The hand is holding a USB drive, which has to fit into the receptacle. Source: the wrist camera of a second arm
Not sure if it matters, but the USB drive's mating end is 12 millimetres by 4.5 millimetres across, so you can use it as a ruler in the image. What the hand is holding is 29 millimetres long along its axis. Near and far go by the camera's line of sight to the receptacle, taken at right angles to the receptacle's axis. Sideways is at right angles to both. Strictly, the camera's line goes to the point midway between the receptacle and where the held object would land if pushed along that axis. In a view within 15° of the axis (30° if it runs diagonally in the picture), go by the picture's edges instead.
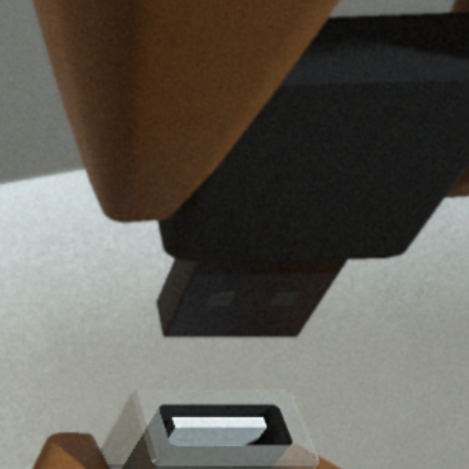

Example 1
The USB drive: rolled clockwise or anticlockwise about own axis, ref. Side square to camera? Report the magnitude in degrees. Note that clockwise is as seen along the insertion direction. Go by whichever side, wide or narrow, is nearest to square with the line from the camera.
Anticlockwise, 30 deg

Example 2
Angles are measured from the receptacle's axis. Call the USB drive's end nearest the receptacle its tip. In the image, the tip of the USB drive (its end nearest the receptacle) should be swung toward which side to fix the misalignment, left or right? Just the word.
left

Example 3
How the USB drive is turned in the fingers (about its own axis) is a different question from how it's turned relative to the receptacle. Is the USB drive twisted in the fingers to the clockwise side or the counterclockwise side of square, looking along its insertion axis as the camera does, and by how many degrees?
the clockwise side, 10 degrees

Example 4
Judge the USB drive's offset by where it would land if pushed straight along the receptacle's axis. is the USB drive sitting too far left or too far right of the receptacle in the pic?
too far left

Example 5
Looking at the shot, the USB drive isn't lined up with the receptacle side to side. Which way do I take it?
Right

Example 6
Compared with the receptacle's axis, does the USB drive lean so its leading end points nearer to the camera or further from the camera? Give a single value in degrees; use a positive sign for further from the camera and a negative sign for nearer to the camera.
6

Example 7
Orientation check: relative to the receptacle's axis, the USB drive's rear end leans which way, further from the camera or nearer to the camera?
Nearer

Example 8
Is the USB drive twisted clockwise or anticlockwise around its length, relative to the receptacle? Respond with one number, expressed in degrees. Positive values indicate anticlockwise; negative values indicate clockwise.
-4

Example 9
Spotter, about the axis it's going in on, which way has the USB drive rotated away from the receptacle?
Clockwise
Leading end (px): (225, 319)
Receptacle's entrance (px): (225, 424)
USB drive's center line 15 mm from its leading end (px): (288, 202)
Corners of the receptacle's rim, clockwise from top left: (157, 404), (278, 404), (294, 445), (170, 445)
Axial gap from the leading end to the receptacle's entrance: 12.8 mm
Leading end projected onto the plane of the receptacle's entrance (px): (173, 402)
